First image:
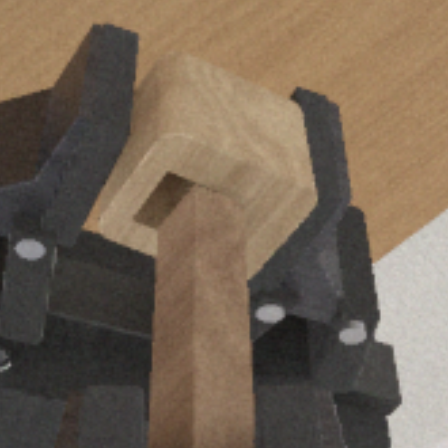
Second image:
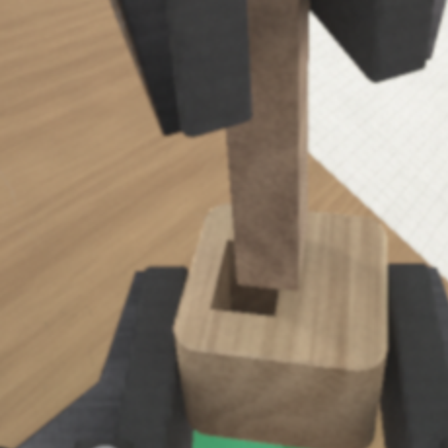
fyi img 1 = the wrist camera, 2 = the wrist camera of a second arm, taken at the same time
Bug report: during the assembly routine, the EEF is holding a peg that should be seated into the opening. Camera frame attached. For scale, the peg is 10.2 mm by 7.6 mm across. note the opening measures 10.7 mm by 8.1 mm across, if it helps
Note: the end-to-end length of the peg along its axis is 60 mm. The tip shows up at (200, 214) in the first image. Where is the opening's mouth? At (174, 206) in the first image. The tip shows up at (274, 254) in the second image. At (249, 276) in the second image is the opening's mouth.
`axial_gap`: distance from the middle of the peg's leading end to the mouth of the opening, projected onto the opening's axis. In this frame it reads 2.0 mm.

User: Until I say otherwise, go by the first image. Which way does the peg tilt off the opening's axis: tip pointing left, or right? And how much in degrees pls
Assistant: 1° right
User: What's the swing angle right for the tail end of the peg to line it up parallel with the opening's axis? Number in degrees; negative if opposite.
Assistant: 1
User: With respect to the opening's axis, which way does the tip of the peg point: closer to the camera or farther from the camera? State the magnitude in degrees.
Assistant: 1° closer
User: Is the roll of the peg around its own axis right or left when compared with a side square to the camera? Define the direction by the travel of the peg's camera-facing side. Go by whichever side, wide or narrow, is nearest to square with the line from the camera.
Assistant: right
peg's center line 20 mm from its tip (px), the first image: (200, 336)
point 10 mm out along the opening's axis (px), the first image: (174, 260)
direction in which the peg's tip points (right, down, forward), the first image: [0.00, -0.60, 0.80]
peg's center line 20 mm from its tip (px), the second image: (270, 142)
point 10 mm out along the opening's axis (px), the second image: (247, 222)
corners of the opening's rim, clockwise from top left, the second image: (226, 239), (286, 245), (275, 317), (209, 309)
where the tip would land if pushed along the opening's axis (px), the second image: (274, 265)
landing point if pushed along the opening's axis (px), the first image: (199, 204)
